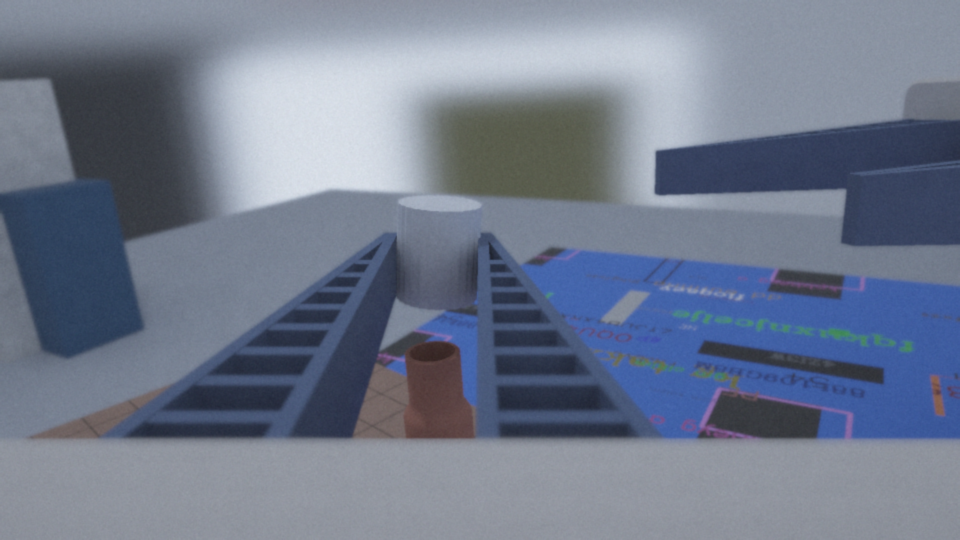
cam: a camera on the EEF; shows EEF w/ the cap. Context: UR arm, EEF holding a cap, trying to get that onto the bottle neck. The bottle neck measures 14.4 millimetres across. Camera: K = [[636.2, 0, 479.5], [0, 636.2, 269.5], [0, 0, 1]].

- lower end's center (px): [436, 296]
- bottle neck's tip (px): [432, 351]
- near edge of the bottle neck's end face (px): [433, 363]
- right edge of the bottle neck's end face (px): [460, 348]
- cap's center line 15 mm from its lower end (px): [438, 241]
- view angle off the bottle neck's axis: 65.6°
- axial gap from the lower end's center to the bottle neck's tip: 11.9 mm
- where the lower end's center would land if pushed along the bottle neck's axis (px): [440, 338]
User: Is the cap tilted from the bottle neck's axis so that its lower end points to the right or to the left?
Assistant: left
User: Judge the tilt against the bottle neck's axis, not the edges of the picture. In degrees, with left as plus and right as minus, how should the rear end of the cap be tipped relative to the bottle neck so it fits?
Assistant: +6.8°
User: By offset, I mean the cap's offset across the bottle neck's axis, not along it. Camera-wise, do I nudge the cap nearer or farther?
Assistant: nearer
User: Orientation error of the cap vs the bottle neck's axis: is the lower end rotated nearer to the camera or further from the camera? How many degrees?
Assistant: 0.0°
